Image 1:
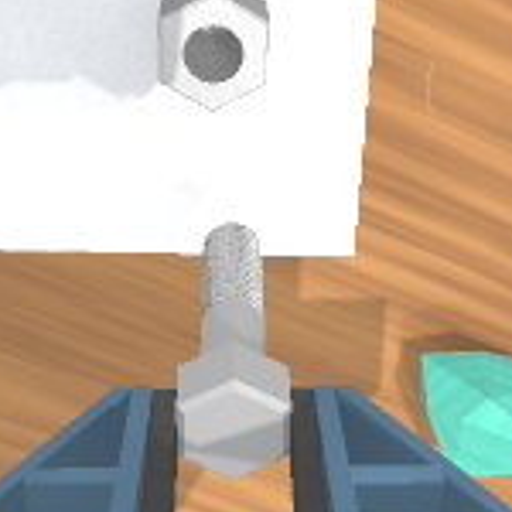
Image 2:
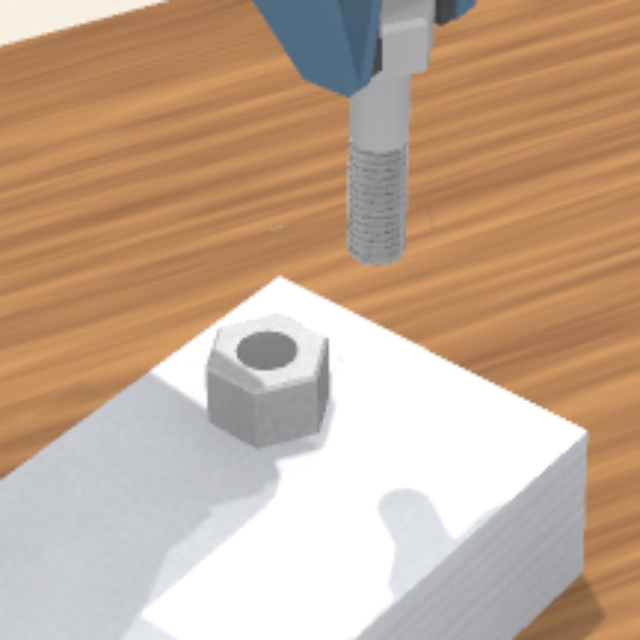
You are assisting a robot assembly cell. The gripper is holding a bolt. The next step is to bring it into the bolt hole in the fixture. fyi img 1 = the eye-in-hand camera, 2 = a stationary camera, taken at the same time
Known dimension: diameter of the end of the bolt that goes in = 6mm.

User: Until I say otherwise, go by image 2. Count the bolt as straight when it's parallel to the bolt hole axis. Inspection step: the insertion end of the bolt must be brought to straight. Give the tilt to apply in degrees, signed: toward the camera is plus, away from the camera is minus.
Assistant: 2°
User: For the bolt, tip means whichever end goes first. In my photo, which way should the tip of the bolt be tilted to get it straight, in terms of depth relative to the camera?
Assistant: Toward the camera
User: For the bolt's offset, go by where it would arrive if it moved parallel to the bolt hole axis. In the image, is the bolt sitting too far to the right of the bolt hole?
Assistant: Yes
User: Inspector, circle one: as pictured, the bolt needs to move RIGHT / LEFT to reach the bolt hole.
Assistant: Left
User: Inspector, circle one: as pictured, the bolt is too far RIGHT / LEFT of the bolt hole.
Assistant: Right
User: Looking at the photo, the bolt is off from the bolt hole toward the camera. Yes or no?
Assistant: Yes
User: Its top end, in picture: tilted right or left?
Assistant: right
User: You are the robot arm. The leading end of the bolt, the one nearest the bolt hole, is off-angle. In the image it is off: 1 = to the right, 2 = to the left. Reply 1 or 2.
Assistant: 2
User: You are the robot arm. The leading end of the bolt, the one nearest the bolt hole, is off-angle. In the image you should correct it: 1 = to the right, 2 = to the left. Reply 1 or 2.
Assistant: 1
